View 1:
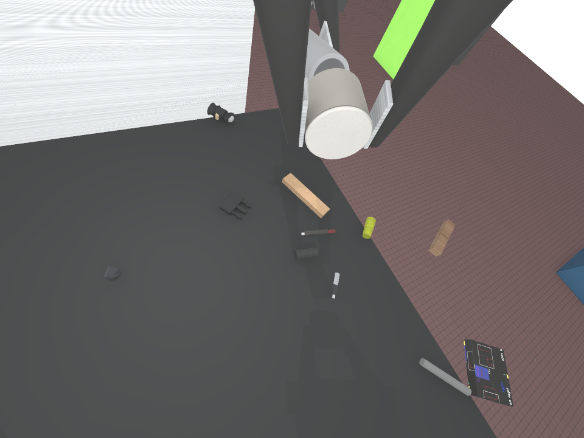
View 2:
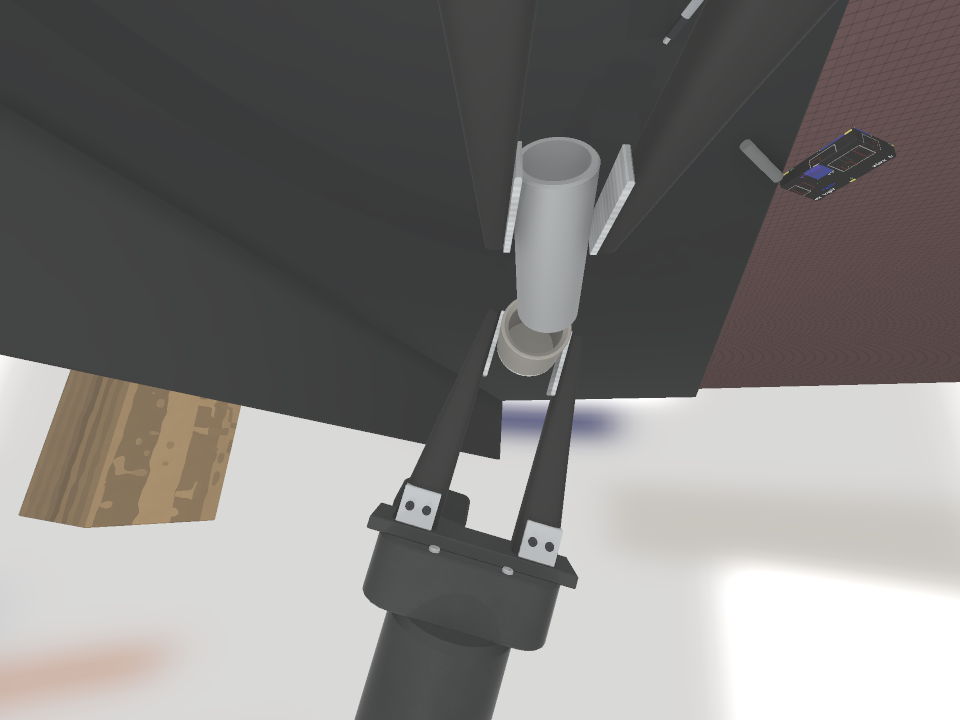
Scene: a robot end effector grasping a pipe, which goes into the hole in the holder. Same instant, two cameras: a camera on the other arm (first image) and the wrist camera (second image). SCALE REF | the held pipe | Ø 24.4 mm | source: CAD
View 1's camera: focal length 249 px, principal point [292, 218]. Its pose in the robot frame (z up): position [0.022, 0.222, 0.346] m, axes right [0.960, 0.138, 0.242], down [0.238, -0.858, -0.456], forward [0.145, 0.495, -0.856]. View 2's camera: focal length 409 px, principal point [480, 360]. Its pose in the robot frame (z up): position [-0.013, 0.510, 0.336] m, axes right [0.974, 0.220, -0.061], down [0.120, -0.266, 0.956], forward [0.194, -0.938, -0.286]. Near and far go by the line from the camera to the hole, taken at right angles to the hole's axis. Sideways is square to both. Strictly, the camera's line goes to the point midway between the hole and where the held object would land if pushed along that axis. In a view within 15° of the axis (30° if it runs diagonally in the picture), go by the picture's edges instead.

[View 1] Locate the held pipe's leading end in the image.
[329, 77]
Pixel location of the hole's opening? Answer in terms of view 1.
[330, 97]
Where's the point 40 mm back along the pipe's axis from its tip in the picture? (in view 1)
[308, 55]
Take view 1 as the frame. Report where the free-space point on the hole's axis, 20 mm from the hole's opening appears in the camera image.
[326, 75]
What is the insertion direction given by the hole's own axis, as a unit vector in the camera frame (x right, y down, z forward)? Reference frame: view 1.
[0.06, 0.88, -0.47]
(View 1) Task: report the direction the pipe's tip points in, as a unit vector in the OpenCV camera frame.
[0.25, 0.73, -0.63]
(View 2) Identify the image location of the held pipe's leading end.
[547, 308]
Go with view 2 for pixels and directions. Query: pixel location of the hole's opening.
[536, 325]
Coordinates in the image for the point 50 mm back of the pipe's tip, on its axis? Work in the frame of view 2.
[553, 204]
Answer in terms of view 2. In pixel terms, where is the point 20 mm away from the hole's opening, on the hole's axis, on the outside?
[544, 307]
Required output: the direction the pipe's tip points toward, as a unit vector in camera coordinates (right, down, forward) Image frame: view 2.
[0.10, 0.54, 0.84]
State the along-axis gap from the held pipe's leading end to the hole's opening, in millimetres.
18 mm
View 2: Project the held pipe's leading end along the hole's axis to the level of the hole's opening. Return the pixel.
[540, 325]
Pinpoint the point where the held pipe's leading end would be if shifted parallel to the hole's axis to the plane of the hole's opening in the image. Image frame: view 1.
[333, 98]
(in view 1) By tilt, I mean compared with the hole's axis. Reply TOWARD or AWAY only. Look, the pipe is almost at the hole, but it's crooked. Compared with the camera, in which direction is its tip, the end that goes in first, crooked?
TOWARD
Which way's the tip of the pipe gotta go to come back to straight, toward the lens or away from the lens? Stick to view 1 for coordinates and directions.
Away
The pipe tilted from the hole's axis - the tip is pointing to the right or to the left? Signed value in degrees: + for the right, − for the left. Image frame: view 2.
13
